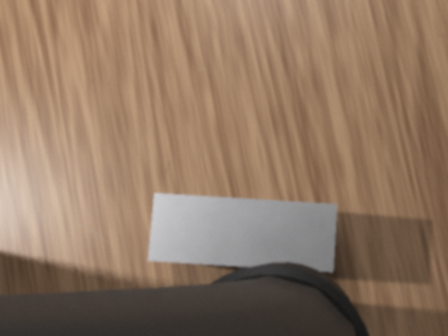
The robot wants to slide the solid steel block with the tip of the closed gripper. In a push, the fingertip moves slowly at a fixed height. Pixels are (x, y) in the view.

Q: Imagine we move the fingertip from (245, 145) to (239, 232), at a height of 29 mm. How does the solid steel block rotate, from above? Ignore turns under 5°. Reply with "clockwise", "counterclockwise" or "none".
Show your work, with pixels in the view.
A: In the view, it goes mostly down.
The center of mass is at (249, 234).
The push's line passes left of the center of mass.
Pushing down, left of the center of mass, turns it counterclockwise.
Answer: counterclockwise
